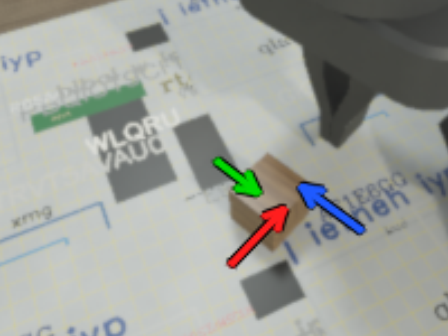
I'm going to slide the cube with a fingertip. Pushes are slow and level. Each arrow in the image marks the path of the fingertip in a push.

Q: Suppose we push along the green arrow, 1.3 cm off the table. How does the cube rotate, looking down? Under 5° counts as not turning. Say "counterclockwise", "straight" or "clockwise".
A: straight
